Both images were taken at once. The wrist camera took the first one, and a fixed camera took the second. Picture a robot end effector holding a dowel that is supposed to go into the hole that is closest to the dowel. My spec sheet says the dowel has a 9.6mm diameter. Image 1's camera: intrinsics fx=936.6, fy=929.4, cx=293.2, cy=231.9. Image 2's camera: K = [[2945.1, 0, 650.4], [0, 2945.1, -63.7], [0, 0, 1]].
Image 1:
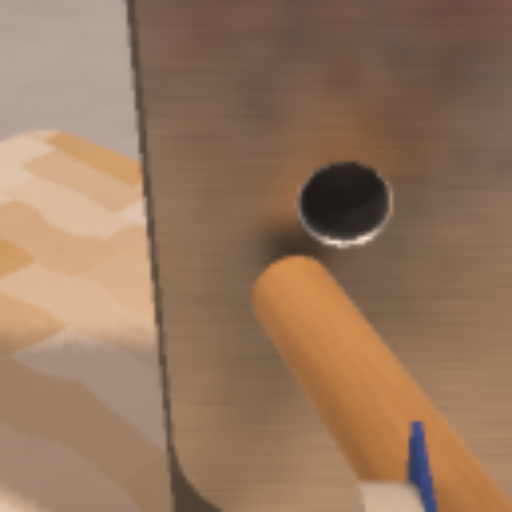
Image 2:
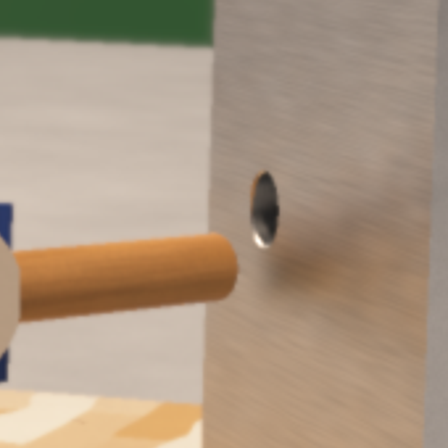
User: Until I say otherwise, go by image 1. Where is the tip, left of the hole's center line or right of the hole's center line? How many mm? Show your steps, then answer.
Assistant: Tip at [289, 290], hole at [344, 204]
Gap along the axis ≈ 4.1 mm
Pushed straight in, it lands at [289, 270]
Its miss has a component of 58.2 px left
Scale that way ≈ 8.58 px/mm
Offset = 58.2 / 8.58 = 6.8 mm
Answer: Left, 6.8 mm

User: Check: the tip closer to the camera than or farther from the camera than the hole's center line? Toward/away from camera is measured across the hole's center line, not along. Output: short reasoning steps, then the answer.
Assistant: Image 1: tip at [289, 290], hole at [344, 204]
Image 2: tip at [218, 267], hole at [264, 209]
Let g be the gap along the axis, d the offset away from image 1's camera, and s the offset to the right in image 1
s ≈ -6.8 mm
In image 1 it looks 9.2 mm out along the axis: 0.49 g + 0.87 d + 0.06 s = 9.2
In image 2 it looks 6.7 mm out along the axis: 0.93 g + 0.04 d - 0.37 s = 6.7
Solving: g = 4.1 mm, d = 8.7 mm
Answer: Farther

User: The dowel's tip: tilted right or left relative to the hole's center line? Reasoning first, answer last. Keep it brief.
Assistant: Tip at [289, 290]
30 mm back along its center line: [408, 459]
If it were straight, that would be at [287, 480]
The difference has a component of 122.2 px right
At about 11.31 px/mm, that's 122.2 / 11.31 = 10.8 mm
Its back end leans asin(10.8 / 30) = 21° that way, so its tip points left
Answer: Left
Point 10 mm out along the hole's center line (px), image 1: [349, 250]
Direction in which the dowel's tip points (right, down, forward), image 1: [-0.36, -0.46, 0.81]
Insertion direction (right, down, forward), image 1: [0.00, -0.51, 0.86]
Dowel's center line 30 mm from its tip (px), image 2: [50, 283]
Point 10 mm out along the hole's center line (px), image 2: [196, 211]
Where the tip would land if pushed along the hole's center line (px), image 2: [245, 265]

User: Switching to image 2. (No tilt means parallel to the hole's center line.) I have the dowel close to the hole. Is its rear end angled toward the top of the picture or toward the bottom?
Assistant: Bottom

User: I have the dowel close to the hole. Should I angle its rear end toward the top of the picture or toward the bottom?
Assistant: Top

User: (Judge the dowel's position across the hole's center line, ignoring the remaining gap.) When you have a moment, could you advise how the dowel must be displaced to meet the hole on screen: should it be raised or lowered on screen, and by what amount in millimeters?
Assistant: Raised, 7.9 mm

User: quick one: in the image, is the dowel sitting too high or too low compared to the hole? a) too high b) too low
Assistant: b
